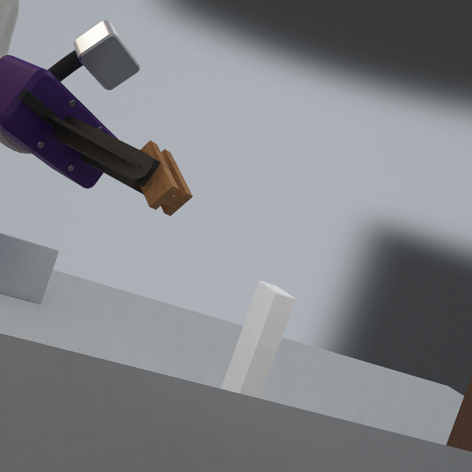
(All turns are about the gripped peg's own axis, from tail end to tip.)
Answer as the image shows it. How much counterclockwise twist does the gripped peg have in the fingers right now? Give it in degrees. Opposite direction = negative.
+13
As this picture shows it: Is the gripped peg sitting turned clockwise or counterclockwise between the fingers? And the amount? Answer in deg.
13 degrees counterclockwise
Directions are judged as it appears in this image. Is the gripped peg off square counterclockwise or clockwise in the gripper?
counterclockwise
